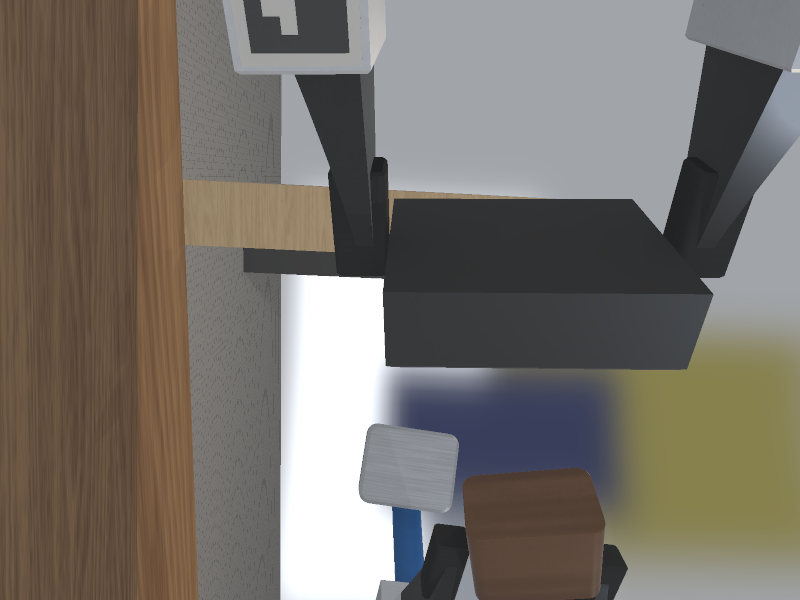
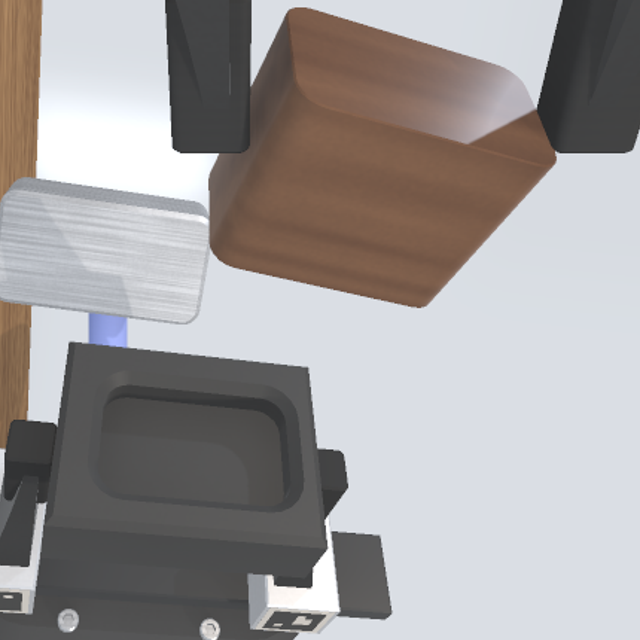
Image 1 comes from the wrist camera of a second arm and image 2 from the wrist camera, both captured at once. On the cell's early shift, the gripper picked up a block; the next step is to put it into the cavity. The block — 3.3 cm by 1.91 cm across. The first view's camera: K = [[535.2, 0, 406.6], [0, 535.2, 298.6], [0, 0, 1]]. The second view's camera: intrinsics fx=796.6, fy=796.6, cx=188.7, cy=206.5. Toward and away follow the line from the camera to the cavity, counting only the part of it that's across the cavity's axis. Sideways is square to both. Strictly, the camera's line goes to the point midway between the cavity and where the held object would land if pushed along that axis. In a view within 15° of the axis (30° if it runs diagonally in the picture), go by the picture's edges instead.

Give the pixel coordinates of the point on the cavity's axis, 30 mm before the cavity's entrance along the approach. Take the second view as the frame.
(231, 348)

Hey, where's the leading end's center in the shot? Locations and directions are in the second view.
(318, 235)

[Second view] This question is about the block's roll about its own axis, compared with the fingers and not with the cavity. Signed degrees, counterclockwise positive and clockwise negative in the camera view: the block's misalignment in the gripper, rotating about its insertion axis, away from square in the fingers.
2°

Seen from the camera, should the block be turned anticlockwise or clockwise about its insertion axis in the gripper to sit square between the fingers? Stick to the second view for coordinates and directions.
Clockwise

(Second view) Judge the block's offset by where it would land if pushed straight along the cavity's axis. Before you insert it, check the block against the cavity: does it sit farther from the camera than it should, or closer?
Farther

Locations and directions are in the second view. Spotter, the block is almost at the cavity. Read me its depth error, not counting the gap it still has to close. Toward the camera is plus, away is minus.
-5 mm

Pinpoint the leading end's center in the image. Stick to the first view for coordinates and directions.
(530, 502)

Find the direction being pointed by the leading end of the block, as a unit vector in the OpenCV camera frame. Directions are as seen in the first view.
[-0.15, -0.83, -0.54]

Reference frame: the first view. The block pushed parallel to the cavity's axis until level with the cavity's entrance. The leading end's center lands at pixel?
(563, 319)

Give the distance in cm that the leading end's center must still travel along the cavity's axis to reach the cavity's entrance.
5.6 cm

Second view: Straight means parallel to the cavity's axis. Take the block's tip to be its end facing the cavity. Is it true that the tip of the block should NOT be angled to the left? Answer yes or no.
yes

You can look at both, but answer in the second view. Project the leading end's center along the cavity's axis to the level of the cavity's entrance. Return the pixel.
(234, 427)

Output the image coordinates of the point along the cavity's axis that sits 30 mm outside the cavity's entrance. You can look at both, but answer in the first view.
(509, 419)

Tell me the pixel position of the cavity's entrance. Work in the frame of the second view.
(197, 438)

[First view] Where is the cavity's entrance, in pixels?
(523, 310)

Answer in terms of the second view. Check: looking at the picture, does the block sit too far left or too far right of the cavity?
Too far right

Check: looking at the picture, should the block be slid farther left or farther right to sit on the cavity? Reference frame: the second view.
Farther left

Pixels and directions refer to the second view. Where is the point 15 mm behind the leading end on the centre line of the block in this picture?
(367, 162)

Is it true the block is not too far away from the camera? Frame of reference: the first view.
Yes

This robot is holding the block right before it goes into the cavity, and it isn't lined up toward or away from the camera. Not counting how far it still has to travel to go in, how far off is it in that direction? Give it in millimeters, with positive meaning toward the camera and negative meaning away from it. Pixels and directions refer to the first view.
+1 mm
